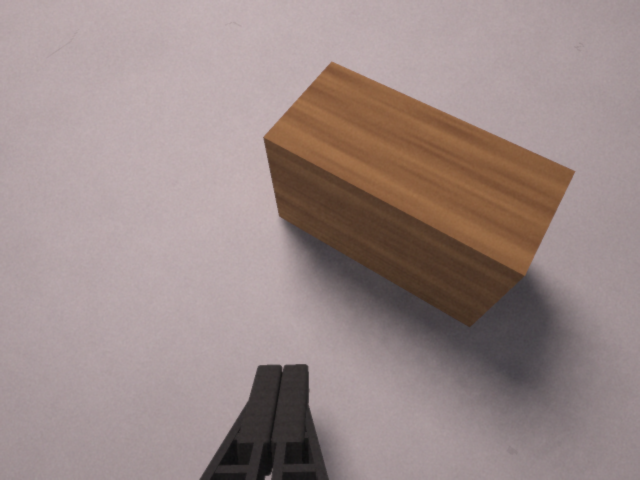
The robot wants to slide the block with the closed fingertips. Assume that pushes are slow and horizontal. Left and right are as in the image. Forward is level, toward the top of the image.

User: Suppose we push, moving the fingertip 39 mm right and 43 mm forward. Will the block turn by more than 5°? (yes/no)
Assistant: yes

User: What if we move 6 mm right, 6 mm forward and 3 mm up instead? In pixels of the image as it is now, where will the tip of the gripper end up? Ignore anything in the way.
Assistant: (310, 351)

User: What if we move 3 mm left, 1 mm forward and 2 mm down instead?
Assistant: (271, 376)

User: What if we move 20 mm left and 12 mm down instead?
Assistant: (213, 386)

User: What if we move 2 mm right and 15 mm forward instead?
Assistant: (293, 318)
